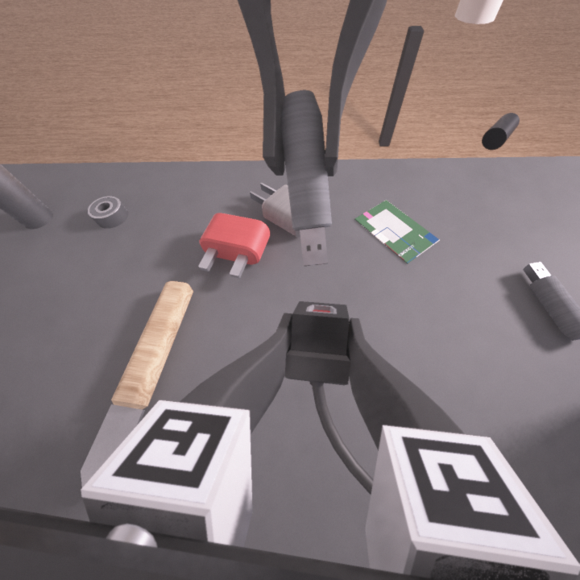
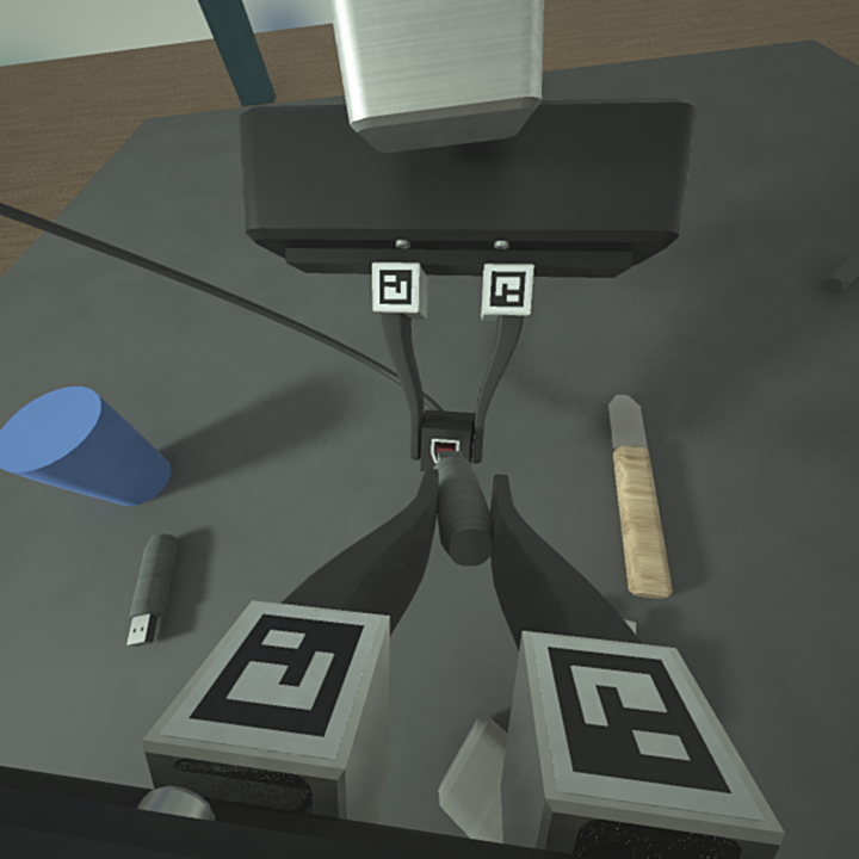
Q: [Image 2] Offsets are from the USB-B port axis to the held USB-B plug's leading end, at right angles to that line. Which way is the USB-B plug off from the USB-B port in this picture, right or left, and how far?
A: Right, 2.4 mm
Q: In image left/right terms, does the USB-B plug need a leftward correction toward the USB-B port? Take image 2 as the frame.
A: Yes
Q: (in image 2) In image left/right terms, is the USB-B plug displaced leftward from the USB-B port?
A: No
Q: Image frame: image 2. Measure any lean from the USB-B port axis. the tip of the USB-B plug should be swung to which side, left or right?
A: right
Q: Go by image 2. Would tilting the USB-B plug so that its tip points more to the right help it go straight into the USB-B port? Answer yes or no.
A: yes
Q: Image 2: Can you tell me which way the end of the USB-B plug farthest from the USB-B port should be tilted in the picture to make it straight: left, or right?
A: Left
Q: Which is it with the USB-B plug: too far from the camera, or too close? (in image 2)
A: Too close to the camera, 3.5 mm.
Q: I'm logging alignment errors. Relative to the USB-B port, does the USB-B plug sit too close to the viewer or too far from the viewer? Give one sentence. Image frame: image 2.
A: It sits too close to the viewer.
